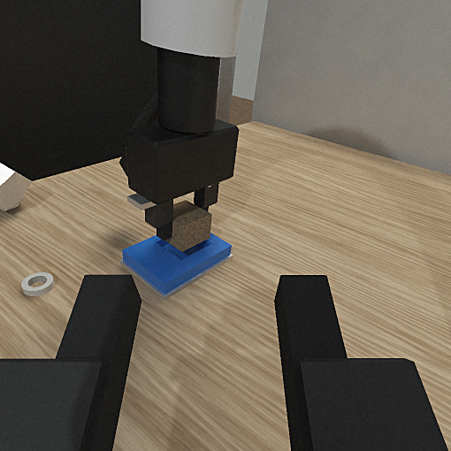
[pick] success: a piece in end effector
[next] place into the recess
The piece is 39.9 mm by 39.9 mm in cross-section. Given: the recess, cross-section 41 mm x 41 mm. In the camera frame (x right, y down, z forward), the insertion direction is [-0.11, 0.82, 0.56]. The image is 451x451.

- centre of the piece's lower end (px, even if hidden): [183, 236]
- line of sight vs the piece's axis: 56.2°
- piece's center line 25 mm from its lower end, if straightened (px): [184, 216]
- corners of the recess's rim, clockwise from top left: [156, 240], [184, 227], [210, 243], [181, 258]
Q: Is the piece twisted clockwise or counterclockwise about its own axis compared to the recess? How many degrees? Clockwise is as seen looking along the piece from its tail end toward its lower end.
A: 0.0°
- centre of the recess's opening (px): [183, 241]
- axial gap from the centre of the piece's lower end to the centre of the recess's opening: 7 mm
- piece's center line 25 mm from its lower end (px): [184, 216]
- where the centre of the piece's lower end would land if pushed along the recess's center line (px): [183, 241]
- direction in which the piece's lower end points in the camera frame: [-0.11, 0.83, 0.55]
